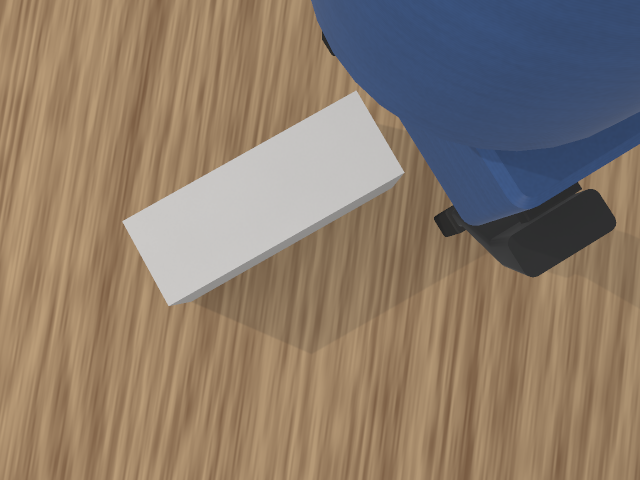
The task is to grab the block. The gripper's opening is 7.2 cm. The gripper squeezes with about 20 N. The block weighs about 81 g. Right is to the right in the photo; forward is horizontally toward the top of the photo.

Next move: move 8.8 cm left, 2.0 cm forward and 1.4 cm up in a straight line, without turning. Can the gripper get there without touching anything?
No.
